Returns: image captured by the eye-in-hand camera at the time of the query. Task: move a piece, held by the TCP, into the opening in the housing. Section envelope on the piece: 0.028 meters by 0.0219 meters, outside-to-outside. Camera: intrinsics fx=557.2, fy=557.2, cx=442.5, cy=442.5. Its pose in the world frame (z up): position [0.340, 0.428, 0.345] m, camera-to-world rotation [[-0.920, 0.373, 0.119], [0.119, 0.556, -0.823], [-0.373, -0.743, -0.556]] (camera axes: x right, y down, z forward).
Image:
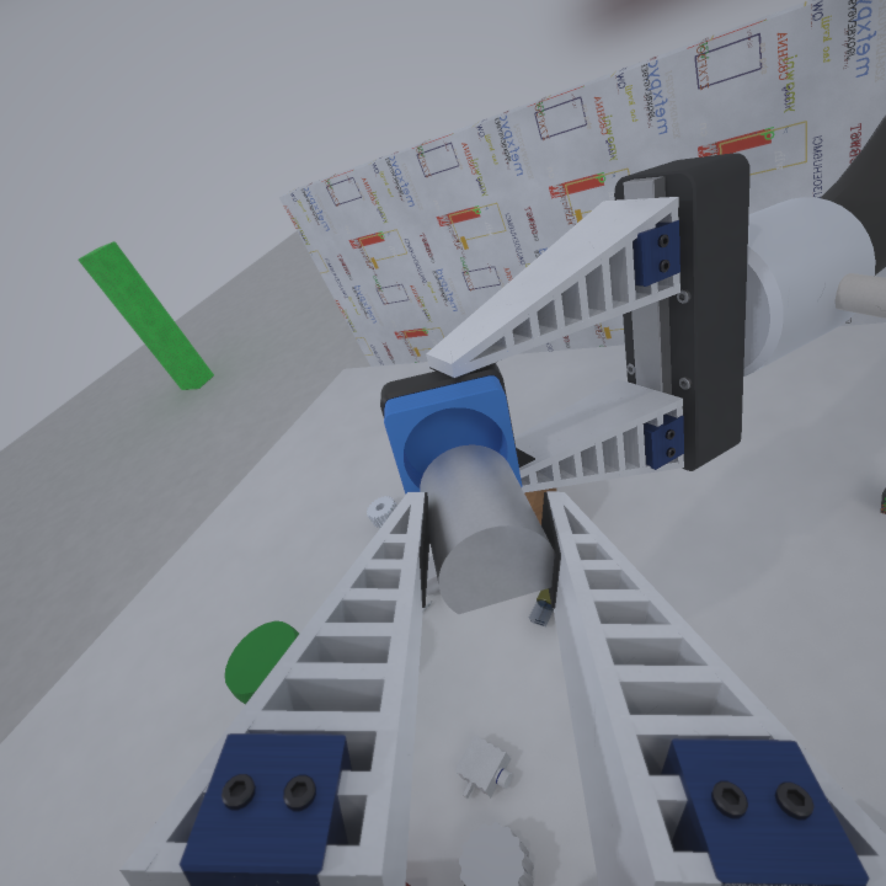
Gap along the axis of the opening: 9.5 mm
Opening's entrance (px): (455, 455)
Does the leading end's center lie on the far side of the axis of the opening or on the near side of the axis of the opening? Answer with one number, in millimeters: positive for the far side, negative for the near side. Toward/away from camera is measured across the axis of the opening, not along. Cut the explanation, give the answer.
5.9
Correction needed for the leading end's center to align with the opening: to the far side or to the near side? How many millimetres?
Near side, 5.9 mm
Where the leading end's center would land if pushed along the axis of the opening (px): (463, 471)
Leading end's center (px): (467, 487)
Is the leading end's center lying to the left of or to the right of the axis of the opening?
Right
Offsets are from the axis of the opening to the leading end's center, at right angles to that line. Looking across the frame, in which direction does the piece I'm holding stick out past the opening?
To the right.
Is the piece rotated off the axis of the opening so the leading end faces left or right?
Left
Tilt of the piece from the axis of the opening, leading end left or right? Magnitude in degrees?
Left, 4 deg
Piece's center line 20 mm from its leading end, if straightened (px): (475, 527)
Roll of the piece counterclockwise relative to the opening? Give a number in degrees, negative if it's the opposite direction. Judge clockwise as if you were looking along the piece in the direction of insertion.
1
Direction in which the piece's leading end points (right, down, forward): [-0.14, -0.45, 0.88]
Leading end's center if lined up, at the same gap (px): (458, 471)
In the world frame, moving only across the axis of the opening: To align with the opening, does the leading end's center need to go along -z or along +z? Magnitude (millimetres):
+z, 6.0 mm
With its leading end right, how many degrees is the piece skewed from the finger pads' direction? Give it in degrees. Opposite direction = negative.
-10
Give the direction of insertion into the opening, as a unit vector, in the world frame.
[0.00, -0.99, -0.13]
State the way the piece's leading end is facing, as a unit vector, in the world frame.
[0.07, -0.99, -0.11]
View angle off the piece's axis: 33 deg
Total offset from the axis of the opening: 6.1 mm
